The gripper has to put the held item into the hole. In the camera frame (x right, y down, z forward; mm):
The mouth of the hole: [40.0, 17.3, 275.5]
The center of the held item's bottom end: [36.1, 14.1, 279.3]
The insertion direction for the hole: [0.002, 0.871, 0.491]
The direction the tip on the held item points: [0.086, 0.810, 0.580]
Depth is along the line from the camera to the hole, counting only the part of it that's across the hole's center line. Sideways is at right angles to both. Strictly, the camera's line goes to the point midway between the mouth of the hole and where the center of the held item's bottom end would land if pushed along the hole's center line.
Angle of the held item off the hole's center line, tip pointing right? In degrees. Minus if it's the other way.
4
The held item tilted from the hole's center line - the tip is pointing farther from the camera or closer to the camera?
farther
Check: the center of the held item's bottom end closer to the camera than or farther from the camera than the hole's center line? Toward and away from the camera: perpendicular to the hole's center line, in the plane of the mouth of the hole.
farther
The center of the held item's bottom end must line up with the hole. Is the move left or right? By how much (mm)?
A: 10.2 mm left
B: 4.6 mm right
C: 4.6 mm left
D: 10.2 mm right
B
